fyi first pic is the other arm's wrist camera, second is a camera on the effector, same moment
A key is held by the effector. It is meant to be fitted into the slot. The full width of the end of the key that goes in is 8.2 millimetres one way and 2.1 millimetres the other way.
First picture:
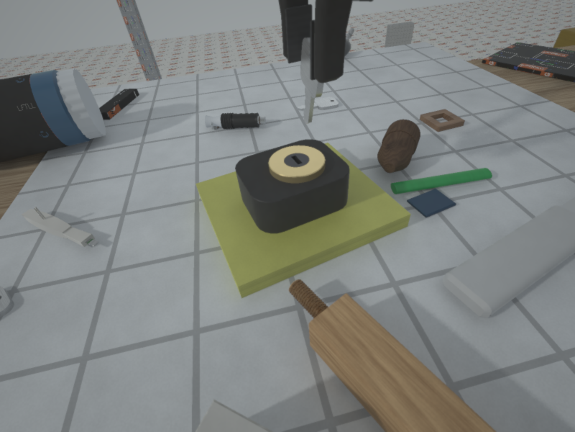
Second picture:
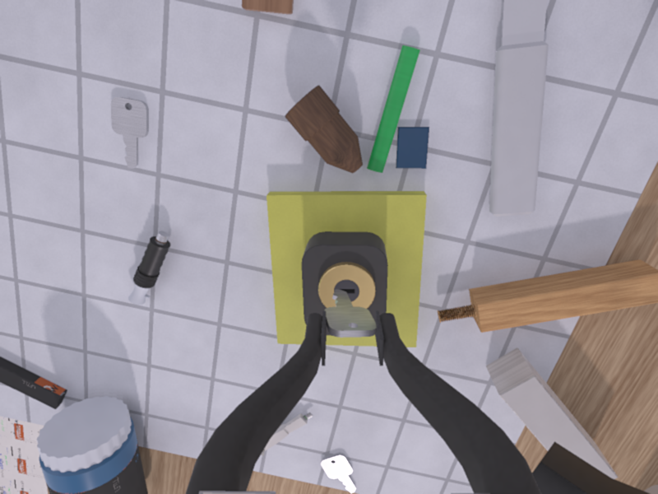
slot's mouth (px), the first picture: (296, 159)
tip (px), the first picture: (306, 122)
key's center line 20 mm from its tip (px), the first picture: (310, 87)
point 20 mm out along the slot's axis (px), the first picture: (294, 126)
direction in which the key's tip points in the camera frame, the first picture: [-0.05, 0.57, 0.82]
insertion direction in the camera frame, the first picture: [0.06, 0.73, 0.68]
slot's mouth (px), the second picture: (346, 291)
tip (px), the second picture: (336, 291)
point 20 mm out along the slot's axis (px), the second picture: (345, 309)
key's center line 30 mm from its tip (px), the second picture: (349, 321)
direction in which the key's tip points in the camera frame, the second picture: [-0.16, -0.33, 0.93]
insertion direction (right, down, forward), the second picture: [0.07, -0.35, 0.93]
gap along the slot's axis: 18 mm
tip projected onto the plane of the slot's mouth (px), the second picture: (338, 276)
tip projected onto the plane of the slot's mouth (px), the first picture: (307, 151)
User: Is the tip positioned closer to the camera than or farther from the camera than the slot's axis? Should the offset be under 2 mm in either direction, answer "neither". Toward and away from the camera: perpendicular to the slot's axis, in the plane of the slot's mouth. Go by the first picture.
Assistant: farther
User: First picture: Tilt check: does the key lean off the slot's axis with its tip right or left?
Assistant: left
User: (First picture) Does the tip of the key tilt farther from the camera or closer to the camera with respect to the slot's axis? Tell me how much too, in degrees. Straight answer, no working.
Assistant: farther, 12.1°
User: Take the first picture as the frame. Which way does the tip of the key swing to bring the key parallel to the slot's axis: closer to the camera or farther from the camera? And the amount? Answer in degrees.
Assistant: closer, 12.1°
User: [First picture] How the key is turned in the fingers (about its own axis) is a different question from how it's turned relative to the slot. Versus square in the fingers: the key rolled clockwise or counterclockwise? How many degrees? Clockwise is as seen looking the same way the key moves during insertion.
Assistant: clockwise, 5.8°
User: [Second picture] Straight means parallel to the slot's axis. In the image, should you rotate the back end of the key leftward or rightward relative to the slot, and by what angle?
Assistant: Leftward, 13.6°
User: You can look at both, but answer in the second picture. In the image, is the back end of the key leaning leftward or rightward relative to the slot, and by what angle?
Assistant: Rightward, 13.6°
